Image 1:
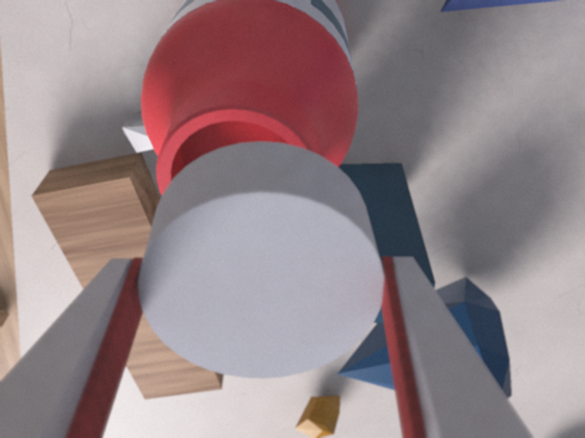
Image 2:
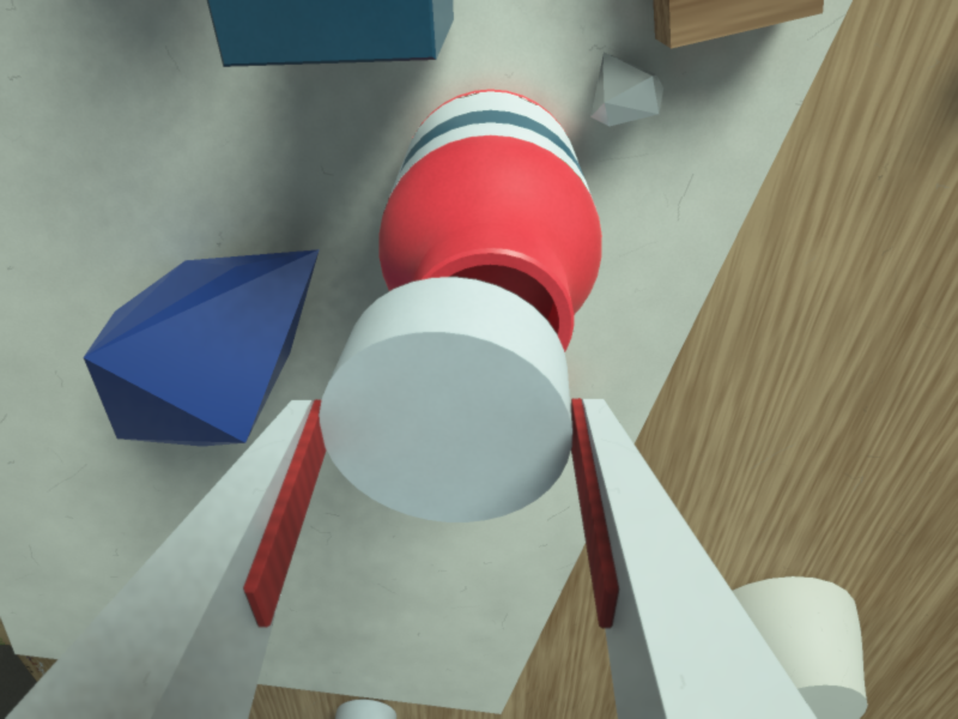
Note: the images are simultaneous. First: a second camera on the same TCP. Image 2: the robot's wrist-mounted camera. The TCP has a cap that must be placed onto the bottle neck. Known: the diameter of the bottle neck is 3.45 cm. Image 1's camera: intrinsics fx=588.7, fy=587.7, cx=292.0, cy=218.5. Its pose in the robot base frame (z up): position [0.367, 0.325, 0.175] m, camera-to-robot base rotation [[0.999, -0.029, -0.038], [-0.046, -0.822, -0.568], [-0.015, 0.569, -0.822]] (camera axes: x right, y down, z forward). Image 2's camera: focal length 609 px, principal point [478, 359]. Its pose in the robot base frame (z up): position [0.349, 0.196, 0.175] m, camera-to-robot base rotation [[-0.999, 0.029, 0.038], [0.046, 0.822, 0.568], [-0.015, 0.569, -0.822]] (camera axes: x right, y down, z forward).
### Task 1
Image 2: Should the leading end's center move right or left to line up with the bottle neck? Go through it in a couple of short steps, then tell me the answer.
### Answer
Leading end at [455, 375], bottle neck at [490, 327]
Gap along the axis ≈ 18.1 mm
Pushed straight on, it lands at [459, 323]
Its miss has a component of 30.4 px left
Scale that way ≈ 4.88 px/mm
Offset = 30.4 / 4.88 = 6.2 mm
Final answer: Right

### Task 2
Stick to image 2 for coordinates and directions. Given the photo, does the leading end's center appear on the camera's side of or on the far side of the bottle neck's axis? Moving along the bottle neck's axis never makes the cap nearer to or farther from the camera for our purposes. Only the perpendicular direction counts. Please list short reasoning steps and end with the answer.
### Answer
Image 2: leading end at [455, 375], bottle neck at [490, 327]
Image 1: leading end at [262, 236], bottle neck at [237, 182]
Let g be the gap along the axis, d the offset away from image 2's camera, and s the offset to the right in image 2
s ≈ -6.2 mm
In image 2 it looks 8.7 mm out along the axis: 0.53 g + 0.85 d + 0.04 s = 8.7
In image 1 it looks 9.2 mm out along the axis: 0.52 g - 0.84 d + 0.14 s = 9.2
Solving: g = 18.1 mm, d = -0.8 mm
Final answer: Camera's side

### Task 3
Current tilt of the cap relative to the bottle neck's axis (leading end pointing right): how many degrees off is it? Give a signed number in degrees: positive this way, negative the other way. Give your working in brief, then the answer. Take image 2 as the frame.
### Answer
Leading end at [455, 375]
10 mm back along its center line: [449, 411]
If it were straight, that would be at [453, 411]
The difference has a component of 3.5 px left
At about 6.01 px/mm, that's 3.5 / 6.01 = 0.6 mm
Its back end leans asin(0.6 / 10) = 3° that way, so its leading end points right
Final answer: +3
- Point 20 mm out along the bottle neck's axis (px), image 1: [227, 238]
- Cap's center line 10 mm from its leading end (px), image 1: [262, 270]
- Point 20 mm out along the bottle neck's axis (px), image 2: [490, 386]
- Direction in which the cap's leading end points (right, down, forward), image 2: [0.07, -0.57, 0.81]
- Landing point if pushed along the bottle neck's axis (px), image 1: [267, 186]
